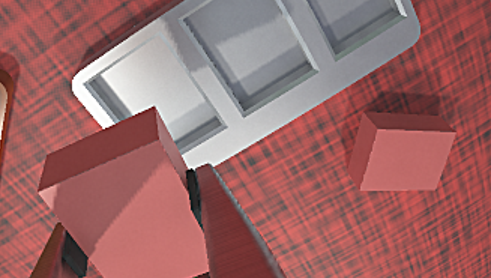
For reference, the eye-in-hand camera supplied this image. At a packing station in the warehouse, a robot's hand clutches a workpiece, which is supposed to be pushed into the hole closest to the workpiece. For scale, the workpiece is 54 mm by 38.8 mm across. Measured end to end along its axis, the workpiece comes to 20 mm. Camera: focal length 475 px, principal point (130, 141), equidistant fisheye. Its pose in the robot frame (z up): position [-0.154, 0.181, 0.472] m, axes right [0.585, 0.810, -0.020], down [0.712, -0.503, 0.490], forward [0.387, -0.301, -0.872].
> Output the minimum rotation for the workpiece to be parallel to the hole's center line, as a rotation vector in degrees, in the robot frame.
[1, -2, 0]

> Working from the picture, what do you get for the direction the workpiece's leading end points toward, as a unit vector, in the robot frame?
[-0.03, -0.01, -1.00]

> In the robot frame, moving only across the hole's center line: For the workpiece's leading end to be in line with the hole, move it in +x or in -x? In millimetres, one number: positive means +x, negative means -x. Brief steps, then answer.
Move right ≈ 8.9 mm, along [0.55, 0.84, 0.00]
Move away from the camera ≈ 2.4 mm, along [0.84, -0.55, 0.00]
x: 8.9 × 0.55 + 2.4 × 0.84 = 6.9 mm
Answer: 6.9

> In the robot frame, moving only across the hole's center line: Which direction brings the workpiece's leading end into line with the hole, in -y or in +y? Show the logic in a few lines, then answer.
Move right ≈ 8.9 mm, along [0.55, 0.84, 0.00]
Move away from the camera ≈ 2.4 mm, along [0.84, -0.55, 0.00]
y: 8.9 × 0.84 + 2.4 × -0.55 = 6.2 mm
Answer: +y

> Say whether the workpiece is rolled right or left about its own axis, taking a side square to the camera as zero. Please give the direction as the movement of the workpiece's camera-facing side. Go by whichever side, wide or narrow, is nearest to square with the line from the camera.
Left

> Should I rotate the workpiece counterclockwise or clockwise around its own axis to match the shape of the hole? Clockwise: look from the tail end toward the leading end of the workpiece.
Counterclockwise

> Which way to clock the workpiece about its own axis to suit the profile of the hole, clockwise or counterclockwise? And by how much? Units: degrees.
Counterclockwise, 9°

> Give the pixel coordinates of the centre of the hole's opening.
(157, 105)

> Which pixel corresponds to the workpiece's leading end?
(137, 192)

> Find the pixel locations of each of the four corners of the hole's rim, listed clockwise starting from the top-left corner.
(88, 84), (159, 36), (222, 126), (155, 166)

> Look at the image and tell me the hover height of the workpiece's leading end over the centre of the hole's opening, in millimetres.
73.9 mm

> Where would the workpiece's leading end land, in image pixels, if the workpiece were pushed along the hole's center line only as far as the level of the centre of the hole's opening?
(138, 101)
